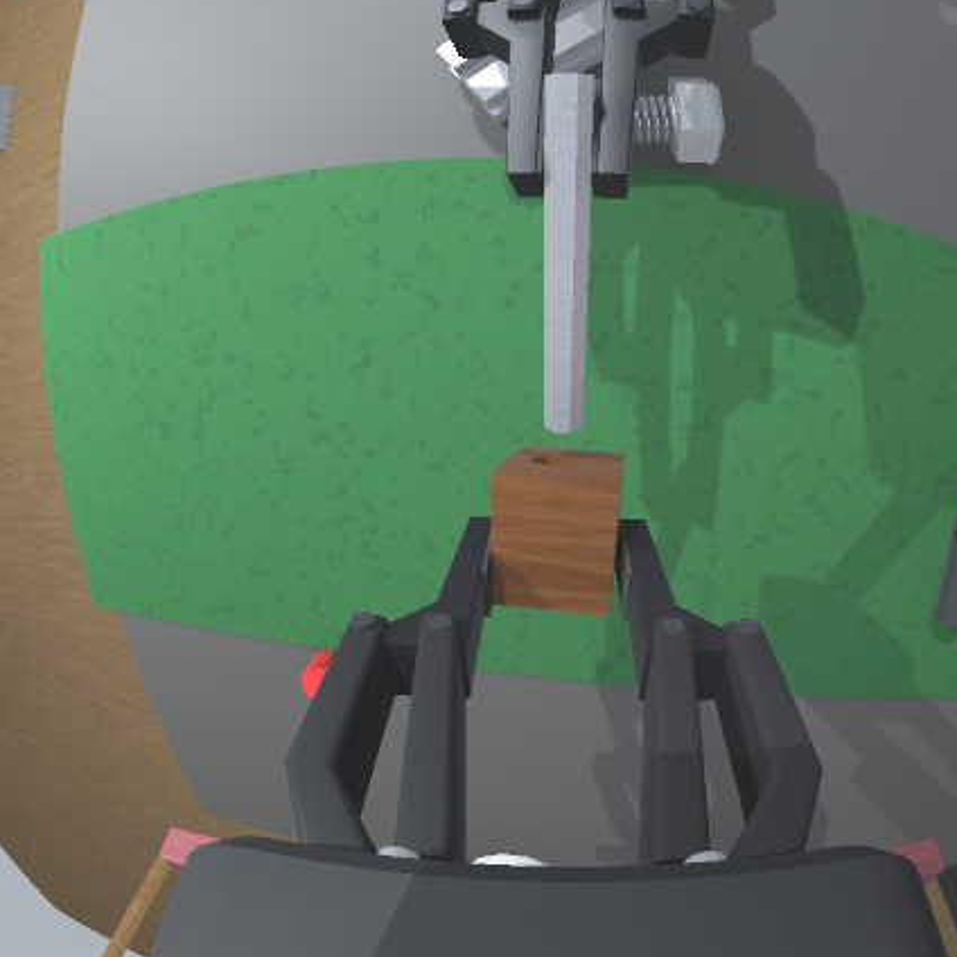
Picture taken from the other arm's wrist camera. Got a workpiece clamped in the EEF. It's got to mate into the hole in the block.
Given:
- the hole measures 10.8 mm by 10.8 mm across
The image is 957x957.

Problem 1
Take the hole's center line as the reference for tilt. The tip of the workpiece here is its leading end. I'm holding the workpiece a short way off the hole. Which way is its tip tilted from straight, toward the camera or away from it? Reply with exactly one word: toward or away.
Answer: away
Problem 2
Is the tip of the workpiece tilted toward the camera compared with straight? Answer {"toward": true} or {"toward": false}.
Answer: {"toward": false}
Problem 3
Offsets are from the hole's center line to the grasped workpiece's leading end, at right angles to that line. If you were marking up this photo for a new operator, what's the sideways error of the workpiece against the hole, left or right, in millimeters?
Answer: Right, 2.2 mm
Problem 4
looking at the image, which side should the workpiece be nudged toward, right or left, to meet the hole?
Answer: left
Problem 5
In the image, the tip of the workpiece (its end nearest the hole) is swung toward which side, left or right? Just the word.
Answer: right
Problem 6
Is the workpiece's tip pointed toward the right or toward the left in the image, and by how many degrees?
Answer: Toward the right, 2°
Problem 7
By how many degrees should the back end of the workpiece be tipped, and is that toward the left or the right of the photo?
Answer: 2°, toward the right.
